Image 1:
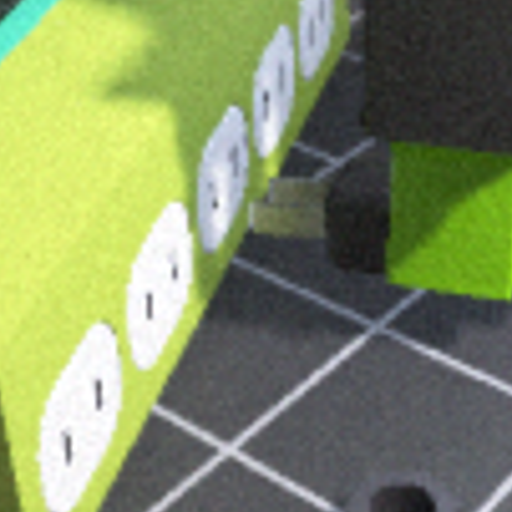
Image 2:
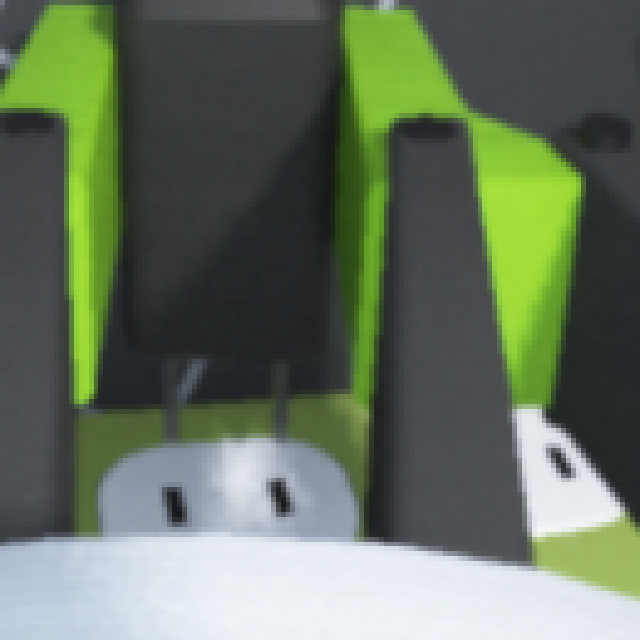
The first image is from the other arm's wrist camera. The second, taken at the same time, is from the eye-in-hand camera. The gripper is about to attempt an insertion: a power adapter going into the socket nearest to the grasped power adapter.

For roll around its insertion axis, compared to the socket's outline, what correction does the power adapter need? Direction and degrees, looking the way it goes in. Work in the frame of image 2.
Counterclockwise 10°
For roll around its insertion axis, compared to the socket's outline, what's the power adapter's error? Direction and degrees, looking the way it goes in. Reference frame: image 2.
Clockwise 10°
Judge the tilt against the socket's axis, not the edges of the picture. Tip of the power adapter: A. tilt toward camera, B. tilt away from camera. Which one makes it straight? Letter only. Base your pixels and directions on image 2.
A
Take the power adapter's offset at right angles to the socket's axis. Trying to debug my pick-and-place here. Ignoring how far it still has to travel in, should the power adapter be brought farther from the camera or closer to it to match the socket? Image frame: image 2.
Closer
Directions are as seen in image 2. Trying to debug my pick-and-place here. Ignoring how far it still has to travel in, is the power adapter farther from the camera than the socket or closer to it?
Farther
